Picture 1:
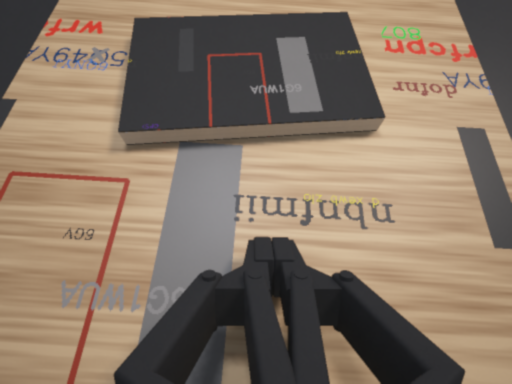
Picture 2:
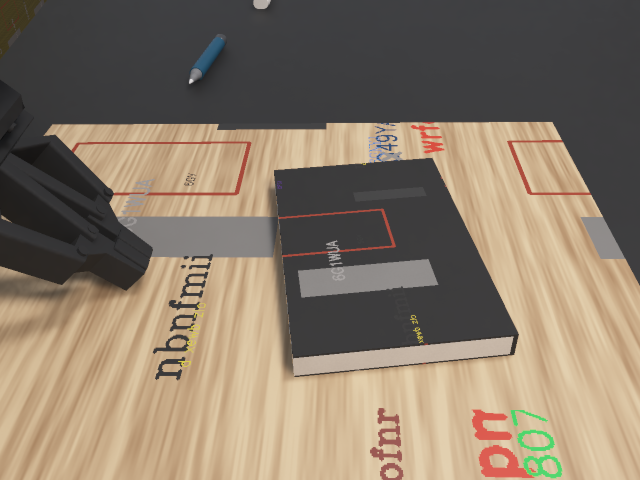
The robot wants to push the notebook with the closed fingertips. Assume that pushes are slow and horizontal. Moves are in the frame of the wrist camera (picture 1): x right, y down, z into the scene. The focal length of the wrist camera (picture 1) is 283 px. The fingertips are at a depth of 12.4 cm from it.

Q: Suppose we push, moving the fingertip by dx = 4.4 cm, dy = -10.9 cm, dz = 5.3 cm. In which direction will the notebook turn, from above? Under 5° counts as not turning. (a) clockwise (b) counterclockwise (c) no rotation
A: b

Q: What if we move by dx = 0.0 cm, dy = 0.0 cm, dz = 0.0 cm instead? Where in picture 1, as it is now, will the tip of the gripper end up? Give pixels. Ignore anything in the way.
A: (270, 254)
